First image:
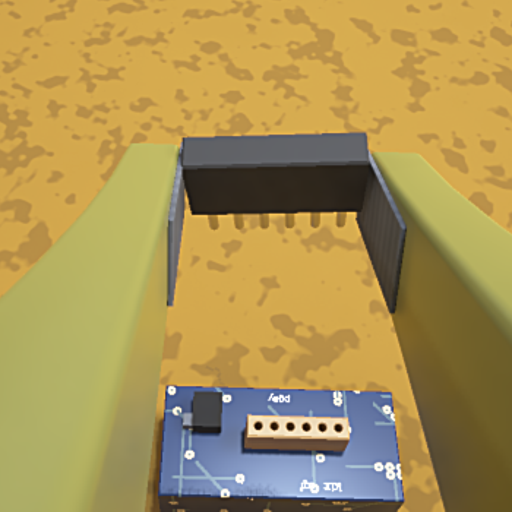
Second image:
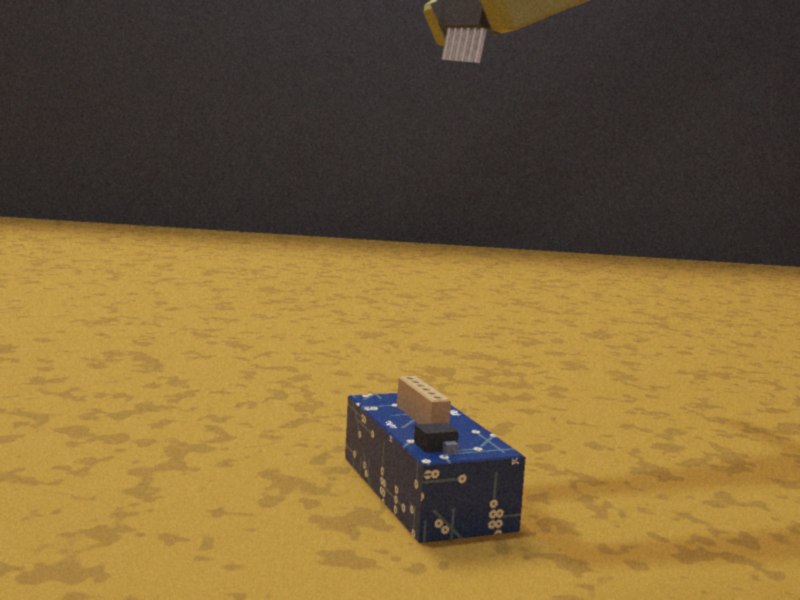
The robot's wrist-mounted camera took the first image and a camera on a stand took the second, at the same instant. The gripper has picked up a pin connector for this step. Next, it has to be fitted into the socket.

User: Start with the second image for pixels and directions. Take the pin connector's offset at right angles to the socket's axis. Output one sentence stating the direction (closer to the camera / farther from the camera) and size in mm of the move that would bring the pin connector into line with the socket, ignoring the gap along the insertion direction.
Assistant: Move it 10.5 mm farther from the camera.
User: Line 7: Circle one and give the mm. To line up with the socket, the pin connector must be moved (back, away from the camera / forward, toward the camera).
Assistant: Back, away from the camera, 10.5 mm
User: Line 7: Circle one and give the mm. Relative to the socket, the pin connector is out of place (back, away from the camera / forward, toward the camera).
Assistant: Forward, toward the camera, 10.5 mm
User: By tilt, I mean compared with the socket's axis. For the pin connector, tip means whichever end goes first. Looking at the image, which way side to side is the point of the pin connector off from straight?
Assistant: Left
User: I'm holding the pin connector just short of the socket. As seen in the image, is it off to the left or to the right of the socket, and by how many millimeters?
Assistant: To the right, 3.6 mm
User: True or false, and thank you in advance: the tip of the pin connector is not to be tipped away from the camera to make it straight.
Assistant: True
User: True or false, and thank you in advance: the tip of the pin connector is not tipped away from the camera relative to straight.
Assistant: False
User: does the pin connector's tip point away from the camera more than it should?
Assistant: yes
